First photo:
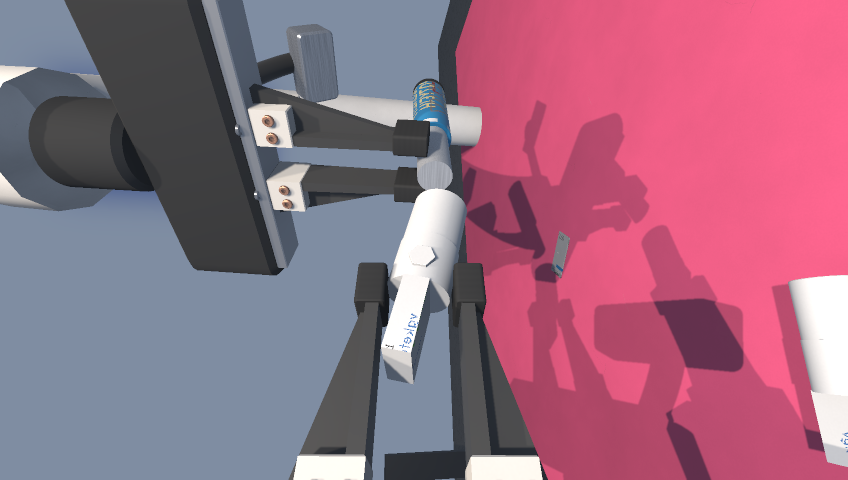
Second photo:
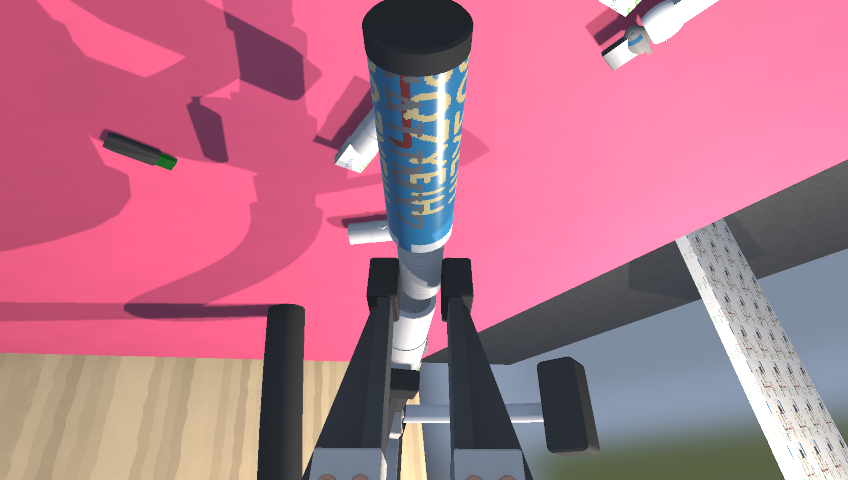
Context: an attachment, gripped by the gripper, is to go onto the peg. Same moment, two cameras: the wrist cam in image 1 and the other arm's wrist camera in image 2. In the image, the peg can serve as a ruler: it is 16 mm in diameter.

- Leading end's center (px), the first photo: (440, 208)
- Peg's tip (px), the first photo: (434, 176)
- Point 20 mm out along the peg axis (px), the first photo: (436, 202)
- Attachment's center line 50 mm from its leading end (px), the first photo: (414, 307)
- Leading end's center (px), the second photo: (411, 297)
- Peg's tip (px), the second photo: (420, 281)
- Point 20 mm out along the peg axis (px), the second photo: (421, 302)
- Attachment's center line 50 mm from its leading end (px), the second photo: (397, 357)
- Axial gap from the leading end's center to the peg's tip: 18 mm
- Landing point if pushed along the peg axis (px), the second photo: (410, 276)
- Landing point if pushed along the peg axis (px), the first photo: (438, 185)
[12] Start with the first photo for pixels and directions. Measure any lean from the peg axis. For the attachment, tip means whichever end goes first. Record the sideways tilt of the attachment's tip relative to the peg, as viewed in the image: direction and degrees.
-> Right, 14.0°
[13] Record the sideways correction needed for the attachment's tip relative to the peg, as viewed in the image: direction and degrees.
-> Left, 14.0°
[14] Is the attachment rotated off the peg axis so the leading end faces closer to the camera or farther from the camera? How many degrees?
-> Closer, 7.7°
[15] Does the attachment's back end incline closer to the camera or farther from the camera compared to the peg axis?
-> Farther
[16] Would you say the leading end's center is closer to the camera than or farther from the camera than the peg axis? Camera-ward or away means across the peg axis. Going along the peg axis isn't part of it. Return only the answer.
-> Farther
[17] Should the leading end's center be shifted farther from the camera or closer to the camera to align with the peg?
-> Closer
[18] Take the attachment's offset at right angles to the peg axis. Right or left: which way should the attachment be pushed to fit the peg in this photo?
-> It should be pushed to the left.
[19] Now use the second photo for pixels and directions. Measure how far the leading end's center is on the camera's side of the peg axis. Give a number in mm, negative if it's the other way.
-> -2
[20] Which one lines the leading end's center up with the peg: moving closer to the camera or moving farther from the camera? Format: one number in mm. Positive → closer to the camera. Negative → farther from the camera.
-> 2
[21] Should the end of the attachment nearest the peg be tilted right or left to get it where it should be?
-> left
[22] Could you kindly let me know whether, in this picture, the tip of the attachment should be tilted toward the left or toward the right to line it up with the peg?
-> The tip should be tilted toward the left.
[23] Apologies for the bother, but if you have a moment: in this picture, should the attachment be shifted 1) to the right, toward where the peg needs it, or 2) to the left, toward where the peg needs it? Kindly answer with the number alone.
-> 1
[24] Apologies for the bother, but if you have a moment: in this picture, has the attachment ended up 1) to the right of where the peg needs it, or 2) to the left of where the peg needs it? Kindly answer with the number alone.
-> 2
